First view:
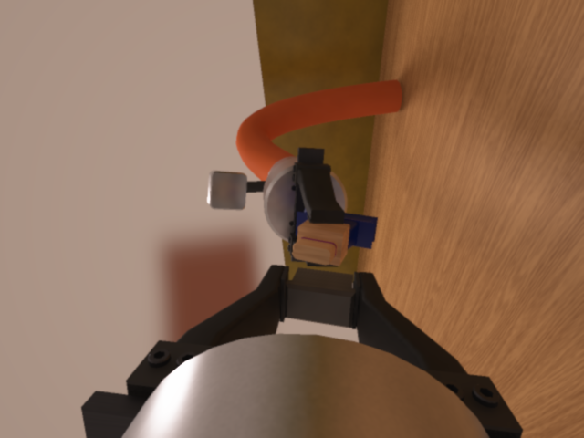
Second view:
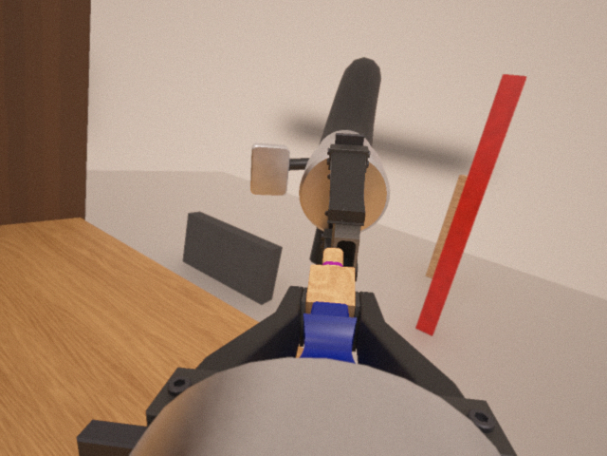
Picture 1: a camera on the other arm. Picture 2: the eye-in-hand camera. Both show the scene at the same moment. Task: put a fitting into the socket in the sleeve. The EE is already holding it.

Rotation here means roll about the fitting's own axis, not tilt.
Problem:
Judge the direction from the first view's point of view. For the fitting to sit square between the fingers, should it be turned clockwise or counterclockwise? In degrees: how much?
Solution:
0 deg
